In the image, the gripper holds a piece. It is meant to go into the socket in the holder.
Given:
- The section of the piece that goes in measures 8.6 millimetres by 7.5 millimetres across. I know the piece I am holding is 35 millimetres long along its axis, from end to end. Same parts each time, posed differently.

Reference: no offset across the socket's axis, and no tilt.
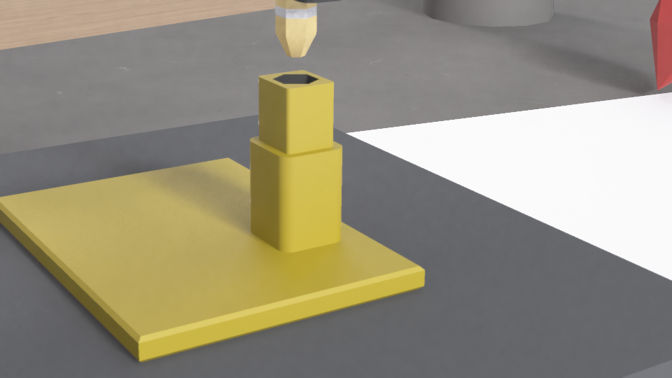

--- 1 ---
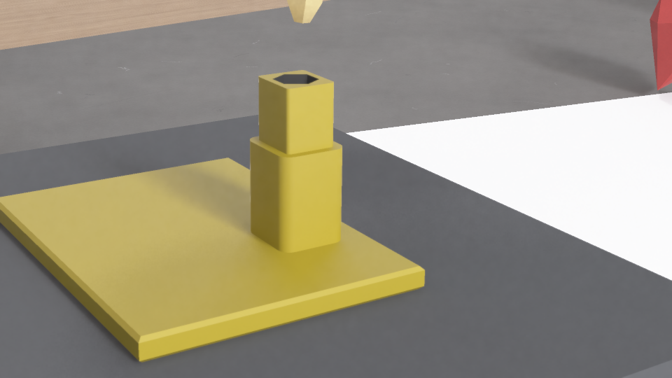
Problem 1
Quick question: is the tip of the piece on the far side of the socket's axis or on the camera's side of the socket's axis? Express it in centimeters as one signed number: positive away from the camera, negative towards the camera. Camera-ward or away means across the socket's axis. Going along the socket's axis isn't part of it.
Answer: 0.3
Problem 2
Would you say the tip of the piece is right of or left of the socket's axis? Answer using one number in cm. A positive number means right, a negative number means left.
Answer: 0.1
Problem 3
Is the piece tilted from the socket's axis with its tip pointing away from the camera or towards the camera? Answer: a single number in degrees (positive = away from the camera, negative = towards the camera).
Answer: 3.2
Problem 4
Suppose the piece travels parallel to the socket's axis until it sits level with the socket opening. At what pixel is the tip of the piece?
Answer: [301, 75]
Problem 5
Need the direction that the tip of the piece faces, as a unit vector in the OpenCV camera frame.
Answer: [-0.10, 0.92, 0.38]

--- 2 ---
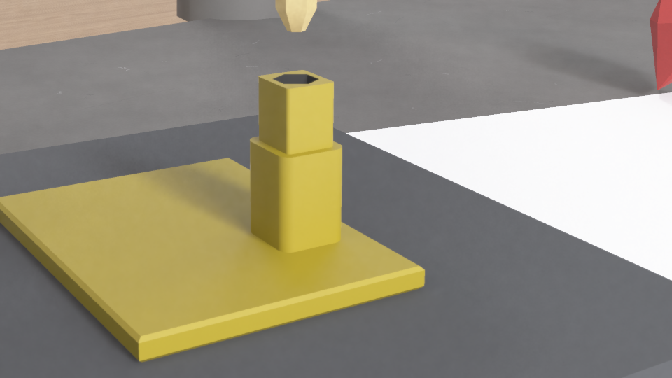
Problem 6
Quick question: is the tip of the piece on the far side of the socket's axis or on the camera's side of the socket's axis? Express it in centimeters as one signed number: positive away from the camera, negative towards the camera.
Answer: 0.0
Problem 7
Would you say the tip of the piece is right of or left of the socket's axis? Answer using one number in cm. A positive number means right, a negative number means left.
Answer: 0.0
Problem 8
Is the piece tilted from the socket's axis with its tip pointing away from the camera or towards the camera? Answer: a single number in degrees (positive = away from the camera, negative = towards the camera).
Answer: -0.4
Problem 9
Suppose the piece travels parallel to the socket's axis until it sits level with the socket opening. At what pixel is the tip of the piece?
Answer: [296, 79]
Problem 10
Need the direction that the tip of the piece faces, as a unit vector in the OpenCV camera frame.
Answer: [-0.01, 0.95, 0.33]

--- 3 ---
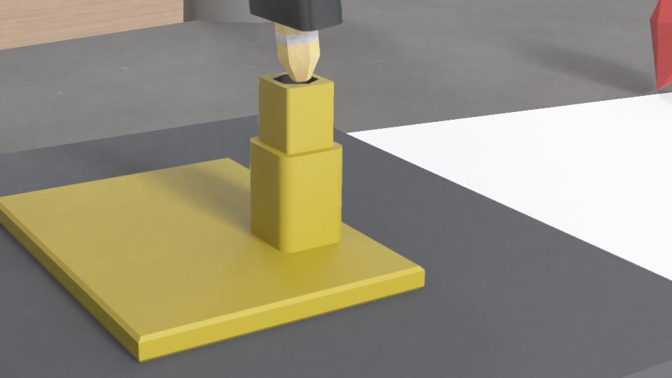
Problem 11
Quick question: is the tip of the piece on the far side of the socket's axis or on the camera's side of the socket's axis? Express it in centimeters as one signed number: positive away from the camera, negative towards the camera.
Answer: -0.6
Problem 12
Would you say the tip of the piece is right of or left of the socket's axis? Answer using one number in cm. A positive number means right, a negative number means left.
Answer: 0.1
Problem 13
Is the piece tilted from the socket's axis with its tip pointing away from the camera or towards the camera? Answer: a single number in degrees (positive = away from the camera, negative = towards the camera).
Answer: 3.9
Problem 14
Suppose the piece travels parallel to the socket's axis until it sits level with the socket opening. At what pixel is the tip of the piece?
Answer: [301, 86]
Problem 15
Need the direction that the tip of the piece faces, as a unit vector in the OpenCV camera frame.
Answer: [0.08, 0.91, 0.40]

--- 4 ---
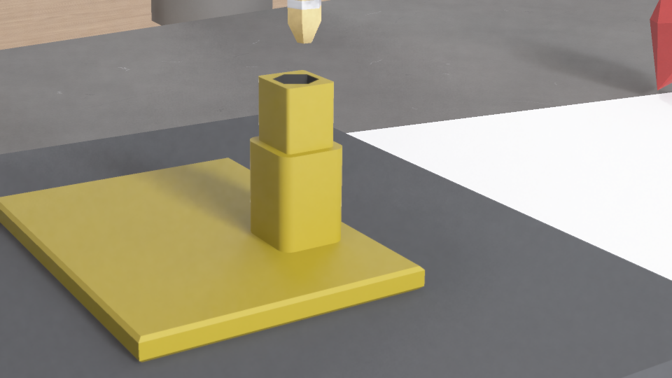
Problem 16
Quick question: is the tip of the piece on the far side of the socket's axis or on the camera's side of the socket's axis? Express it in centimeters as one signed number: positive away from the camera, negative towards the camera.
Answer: 3.2
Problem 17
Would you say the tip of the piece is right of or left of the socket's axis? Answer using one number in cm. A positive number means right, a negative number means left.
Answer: 0.2
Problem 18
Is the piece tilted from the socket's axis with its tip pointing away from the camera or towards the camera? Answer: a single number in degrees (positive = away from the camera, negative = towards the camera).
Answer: 0.8
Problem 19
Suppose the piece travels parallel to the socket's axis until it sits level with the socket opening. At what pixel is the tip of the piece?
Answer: [304, 47]
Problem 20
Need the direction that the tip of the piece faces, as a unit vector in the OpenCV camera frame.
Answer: [0.00, 0.94, 0.34]

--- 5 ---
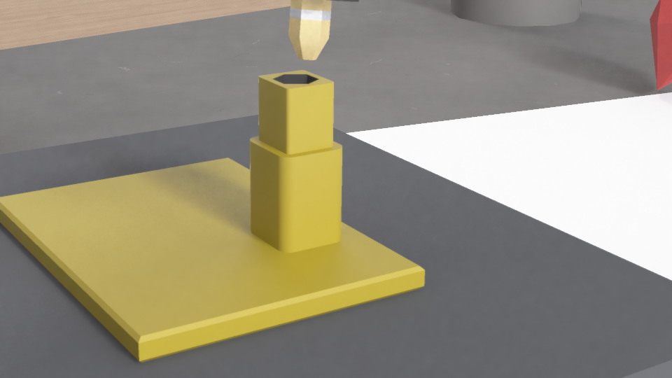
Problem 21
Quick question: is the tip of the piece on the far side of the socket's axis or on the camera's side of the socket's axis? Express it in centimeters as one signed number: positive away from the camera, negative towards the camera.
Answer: 0.2
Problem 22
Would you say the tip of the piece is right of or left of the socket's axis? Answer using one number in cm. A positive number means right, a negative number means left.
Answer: 0.2
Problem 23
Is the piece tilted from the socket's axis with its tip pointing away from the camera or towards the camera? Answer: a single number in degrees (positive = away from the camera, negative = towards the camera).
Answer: -7.4
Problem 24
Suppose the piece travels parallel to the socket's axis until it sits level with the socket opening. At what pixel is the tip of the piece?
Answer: [306, 77]
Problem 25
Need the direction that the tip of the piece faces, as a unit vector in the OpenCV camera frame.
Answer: [-0.08, 0.98, 0.20]

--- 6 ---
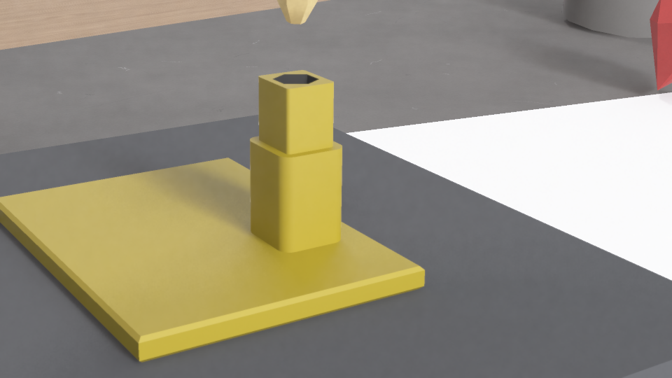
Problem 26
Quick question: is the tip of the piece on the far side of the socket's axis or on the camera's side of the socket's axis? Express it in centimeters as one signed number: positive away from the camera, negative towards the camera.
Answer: 0.1
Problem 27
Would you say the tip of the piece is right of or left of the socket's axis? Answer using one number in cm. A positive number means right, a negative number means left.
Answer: 0.0
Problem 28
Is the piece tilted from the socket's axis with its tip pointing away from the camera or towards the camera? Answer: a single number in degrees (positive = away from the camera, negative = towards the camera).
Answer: 4.8
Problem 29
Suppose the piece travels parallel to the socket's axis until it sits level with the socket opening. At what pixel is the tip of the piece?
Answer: [295, 78]
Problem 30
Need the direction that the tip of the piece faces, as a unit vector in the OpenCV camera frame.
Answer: [-0.06, 0.91, 0.41]

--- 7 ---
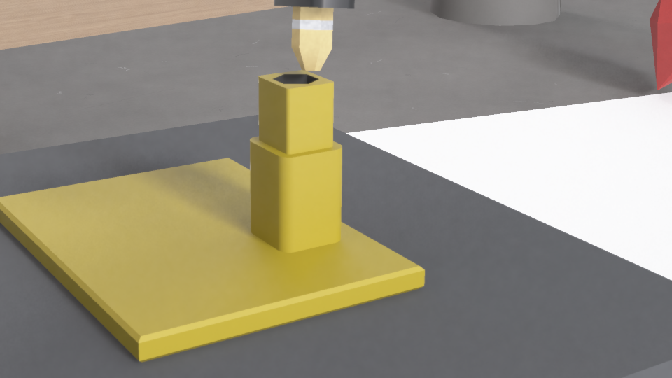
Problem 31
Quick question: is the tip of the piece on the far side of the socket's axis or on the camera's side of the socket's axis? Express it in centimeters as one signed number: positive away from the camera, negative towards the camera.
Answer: -0.1
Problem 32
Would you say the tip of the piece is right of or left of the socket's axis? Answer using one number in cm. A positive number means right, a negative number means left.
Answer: 0.3
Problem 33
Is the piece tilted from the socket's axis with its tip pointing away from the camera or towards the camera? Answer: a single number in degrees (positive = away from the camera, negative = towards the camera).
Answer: -10.2
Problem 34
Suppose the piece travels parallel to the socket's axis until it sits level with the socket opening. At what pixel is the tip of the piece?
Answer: [310, 80]
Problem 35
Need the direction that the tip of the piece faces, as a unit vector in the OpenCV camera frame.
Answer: [-0.04, 0.99, 0.16]
